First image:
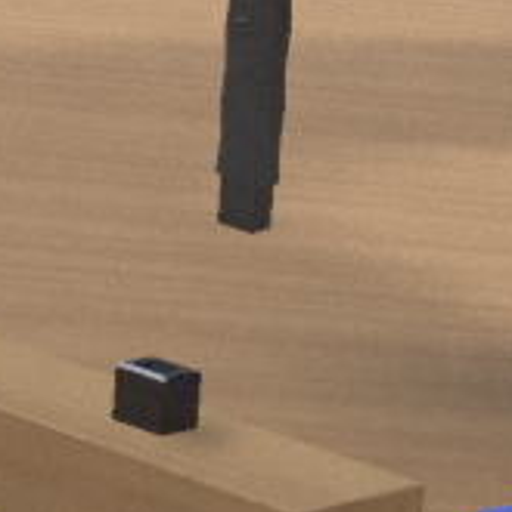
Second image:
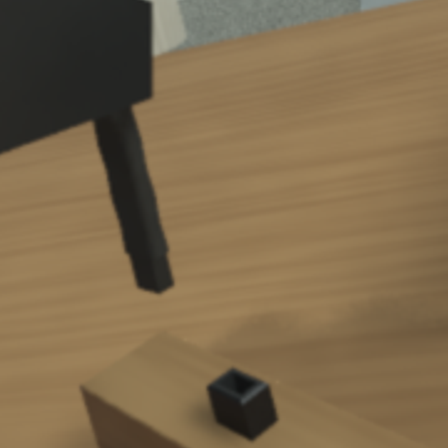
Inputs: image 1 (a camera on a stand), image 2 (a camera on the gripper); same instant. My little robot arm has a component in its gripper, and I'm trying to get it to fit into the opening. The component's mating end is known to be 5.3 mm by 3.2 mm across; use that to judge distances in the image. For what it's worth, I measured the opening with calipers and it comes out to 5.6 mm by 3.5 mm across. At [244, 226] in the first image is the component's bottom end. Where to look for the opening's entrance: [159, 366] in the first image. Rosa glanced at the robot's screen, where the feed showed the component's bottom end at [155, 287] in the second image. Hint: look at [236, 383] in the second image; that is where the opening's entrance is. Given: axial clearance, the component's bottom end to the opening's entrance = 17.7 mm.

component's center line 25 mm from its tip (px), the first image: [259, 16]
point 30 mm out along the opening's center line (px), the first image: [179, 114]
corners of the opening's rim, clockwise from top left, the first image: [131, 362], [152, 358], [187, 369], [165, 374]
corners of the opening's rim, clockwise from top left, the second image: [216, 383], [232, 371], [257, 383], [241, 395]
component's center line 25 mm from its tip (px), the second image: [117, 133]
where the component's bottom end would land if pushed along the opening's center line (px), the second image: [184, 386]
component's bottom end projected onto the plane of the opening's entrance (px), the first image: [231, 373]
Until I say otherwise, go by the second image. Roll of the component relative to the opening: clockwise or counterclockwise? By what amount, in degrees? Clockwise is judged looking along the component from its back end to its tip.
Can't tell exactly from this view: probably between 22.0° clockwise and 7.0° counterclockwise. I'd look again from closer, or from another side.
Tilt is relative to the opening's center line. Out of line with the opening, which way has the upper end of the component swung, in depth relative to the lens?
Away from the lens
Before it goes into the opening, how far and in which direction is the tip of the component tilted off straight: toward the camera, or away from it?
4.1° toward the camera
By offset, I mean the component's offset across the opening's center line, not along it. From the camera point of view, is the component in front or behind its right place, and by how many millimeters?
Behind, 3 mm
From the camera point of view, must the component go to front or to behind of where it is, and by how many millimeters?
To front, 3 mm
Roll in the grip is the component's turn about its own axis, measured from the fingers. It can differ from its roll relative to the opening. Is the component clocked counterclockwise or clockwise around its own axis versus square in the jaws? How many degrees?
Unclear from this view: probably between 5.0° clockwise and 24.0° counterclockwise. A closer look or another angle would help.
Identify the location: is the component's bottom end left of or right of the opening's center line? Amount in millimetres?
left, 8 mm
